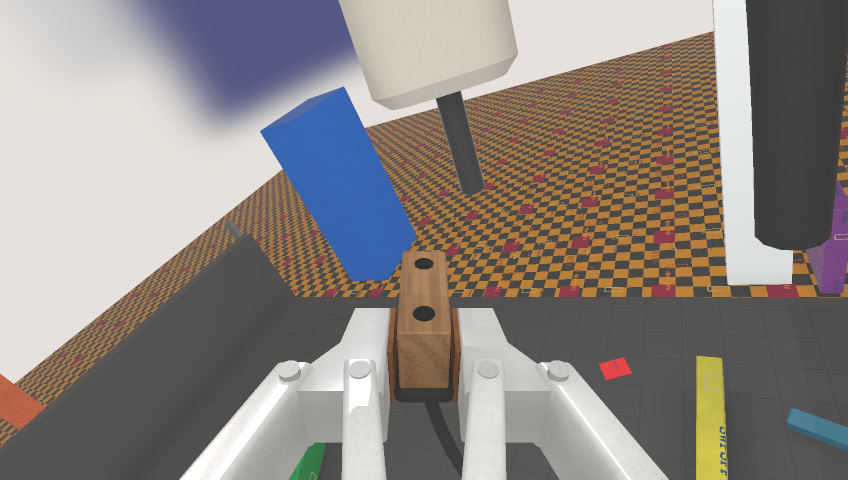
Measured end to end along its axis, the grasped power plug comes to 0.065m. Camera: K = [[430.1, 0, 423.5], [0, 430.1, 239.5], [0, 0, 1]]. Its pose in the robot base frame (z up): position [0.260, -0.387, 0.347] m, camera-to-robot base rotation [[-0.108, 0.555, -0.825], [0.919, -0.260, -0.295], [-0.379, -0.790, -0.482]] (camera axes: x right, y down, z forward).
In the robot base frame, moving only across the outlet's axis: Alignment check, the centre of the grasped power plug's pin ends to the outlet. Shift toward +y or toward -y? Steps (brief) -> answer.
Move to the right ≈ -9.5 mm, along [-0.05, 0.92, -0.38]
Move further from the camera ≈ 2.3 mm, along [-1.00, -0.04, 0.02]
y: -9.5 × 0.92 + 2.3 × -0.04 = -8.8 mm
Answer: -y
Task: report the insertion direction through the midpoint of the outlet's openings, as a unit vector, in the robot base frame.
[0.00, -0.38, -0.92]
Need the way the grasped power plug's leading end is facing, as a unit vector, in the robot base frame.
[0.12, -0.08, -0.99]
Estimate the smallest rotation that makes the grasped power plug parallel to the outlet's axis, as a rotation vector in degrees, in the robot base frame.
[-18, 7, -3]
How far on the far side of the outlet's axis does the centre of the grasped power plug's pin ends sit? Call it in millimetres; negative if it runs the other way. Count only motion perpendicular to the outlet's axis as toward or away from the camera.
-2.3
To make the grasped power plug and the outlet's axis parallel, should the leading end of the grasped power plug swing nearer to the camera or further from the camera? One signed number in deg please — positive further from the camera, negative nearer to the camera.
9
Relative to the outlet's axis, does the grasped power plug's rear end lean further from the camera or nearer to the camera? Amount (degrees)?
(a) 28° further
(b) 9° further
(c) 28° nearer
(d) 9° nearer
b
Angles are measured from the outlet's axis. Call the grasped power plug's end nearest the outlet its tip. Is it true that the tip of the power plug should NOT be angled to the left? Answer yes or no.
no
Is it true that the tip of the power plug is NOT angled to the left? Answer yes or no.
yes
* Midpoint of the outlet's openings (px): x=424, y=286
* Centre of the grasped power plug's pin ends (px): x=470, y=176
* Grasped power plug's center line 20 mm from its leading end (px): x=443, y=75
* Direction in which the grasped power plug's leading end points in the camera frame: [0.29, 0.87, 0.40]
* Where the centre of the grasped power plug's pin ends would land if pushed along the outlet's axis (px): x=462, y=294
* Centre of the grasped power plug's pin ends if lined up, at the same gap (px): x=424, y=170
